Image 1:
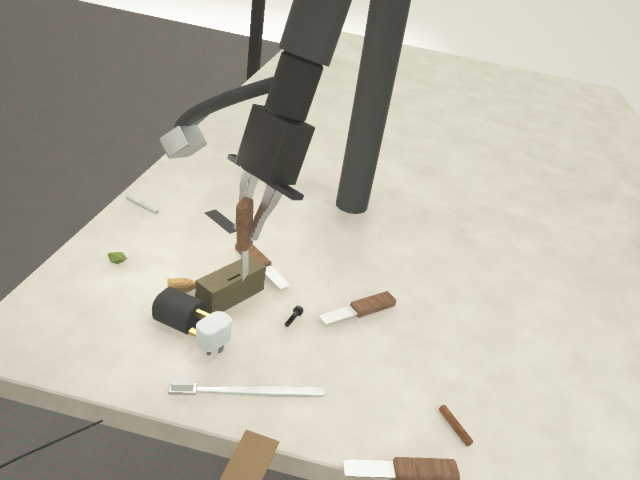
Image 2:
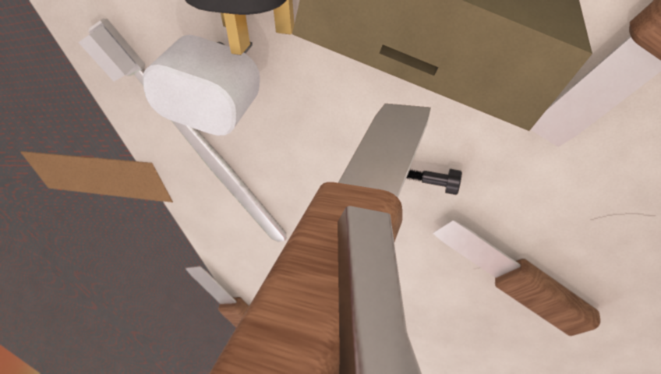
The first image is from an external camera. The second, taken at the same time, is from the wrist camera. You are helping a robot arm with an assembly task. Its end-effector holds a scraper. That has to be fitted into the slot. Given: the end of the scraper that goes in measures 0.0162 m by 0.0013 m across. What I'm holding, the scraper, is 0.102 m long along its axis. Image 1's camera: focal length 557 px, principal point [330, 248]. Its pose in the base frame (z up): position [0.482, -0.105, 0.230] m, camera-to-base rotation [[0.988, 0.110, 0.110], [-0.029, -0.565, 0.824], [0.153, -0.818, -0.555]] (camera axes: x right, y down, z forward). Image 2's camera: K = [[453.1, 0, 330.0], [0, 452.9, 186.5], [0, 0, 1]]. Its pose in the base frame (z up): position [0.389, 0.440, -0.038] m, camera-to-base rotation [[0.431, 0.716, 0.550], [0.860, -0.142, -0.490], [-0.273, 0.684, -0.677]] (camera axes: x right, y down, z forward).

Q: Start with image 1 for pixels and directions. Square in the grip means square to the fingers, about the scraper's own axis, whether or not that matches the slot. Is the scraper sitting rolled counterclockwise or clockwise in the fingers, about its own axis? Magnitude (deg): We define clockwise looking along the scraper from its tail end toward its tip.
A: 27° counterclockwise

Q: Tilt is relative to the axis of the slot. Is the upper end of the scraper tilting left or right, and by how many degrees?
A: Left, 4 degrees

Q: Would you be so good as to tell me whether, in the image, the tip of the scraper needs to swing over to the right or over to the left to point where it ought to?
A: It needs to swing 4° over to the left.

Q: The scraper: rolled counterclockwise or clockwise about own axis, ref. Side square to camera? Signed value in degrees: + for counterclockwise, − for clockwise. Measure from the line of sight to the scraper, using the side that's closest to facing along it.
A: -24

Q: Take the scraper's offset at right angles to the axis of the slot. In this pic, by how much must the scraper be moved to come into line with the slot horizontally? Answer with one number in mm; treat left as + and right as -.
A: +12 mm

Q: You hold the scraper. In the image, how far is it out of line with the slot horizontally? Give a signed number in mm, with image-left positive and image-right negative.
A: -12 mm

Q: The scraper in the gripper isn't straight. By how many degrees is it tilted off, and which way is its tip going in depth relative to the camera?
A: 4°, tip away from the camera

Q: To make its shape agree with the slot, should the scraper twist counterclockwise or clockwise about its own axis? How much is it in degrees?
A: 24° clockwise

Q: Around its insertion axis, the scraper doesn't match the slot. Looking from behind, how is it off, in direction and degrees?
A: Counter-clockwise by 24°

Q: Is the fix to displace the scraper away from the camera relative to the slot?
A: Yes

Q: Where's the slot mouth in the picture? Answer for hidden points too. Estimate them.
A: [234, 277]

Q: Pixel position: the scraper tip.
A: [245, 277]

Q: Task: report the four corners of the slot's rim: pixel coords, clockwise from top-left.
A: [227, 279], [239, 273], [241, 275], [228, 281]

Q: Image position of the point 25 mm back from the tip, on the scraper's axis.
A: [245, 260]

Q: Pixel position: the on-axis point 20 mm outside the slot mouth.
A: [235, 263]

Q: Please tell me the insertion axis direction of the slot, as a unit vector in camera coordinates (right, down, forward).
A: [-0.15, 0.82, 0.56]

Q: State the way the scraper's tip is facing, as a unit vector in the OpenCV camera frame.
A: [-0.09, 0.78, 0.62]

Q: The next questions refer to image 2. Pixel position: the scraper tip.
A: [407, 105]

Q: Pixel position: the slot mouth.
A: [408, 60]

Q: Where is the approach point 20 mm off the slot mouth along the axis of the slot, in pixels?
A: [397, 96]

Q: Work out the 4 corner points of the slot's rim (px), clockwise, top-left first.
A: [382, 44], [438, 67], [434, 75], [379, 53]

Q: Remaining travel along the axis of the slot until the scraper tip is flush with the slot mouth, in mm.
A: 5 mm

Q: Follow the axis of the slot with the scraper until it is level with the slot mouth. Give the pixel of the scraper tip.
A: [409, 97]

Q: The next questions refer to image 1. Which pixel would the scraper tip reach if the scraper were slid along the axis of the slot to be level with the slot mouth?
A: [244, 280]
